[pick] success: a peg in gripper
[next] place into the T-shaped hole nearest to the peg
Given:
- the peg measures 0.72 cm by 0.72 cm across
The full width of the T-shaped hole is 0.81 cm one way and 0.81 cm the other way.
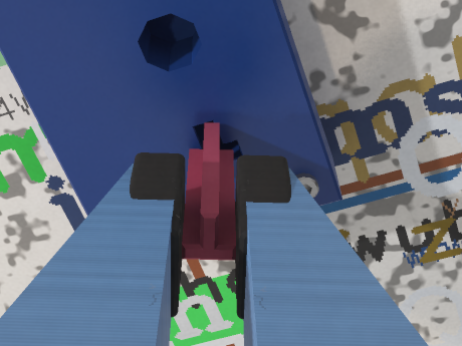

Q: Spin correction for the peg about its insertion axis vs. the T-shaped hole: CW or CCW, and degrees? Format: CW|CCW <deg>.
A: CCW 21

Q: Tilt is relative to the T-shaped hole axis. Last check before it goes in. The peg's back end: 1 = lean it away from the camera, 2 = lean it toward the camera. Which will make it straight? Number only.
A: 1

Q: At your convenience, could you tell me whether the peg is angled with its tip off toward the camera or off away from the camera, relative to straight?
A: Away

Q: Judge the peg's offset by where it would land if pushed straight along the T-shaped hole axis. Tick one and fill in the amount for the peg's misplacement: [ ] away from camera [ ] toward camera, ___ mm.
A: Toward camera, 1 mm
